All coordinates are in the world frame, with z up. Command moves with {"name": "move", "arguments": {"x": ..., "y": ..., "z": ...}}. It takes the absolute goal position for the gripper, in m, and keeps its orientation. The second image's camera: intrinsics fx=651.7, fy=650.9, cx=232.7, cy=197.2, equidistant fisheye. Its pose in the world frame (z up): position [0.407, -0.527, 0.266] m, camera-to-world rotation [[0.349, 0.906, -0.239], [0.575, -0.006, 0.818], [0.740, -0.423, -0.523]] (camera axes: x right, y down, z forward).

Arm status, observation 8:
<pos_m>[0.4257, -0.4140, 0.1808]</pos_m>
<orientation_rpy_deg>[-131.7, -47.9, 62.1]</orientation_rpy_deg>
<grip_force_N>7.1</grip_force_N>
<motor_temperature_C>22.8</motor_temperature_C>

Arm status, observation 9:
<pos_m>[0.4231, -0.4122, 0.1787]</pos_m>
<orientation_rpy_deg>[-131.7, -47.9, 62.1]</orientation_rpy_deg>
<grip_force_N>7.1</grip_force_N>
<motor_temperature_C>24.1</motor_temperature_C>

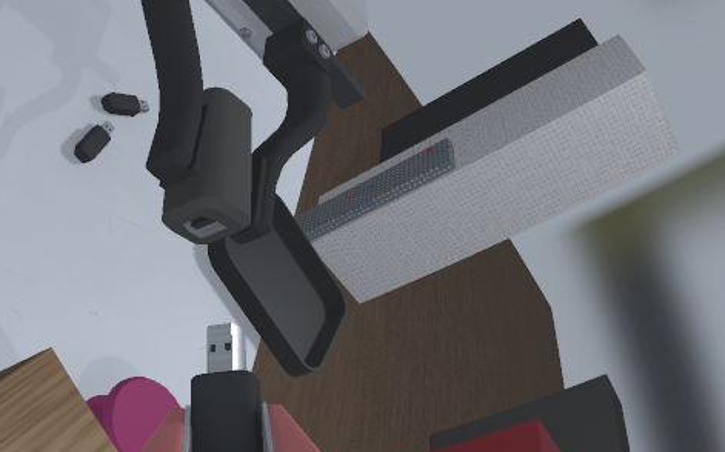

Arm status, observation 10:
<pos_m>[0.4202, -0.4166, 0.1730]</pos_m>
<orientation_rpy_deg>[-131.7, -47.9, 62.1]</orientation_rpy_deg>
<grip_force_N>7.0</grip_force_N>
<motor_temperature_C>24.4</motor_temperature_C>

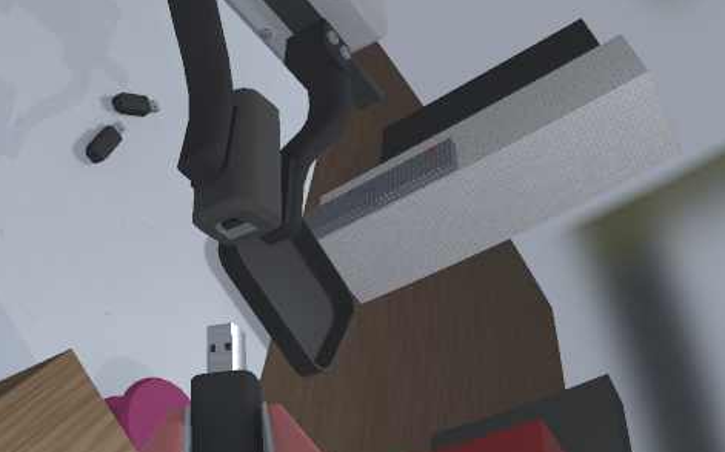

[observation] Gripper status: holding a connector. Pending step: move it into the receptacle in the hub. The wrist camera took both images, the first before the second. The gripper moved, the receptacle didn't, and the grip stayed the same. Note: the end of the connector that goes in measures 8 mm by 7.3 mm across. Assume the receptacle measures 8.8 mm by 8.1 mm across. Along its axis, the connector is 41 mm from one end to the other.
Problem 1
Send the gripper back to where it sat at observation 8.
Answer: {"name": "move", "arguments": {"x": 0.4257, "y": -0.4140, "z": 0.1808}}

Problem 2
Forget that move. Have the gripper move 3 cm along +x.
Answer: {"name": "move", "arguments": {"x": 0.4502, "y": -0.4166, "z": 0.1730}}

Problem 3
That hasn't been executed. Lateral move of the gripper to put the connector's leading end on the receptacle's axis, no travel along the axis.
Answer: {"name": "move", "arguments": {"x": 0.4209, "y": -0.4155, "z": 0.1740}}
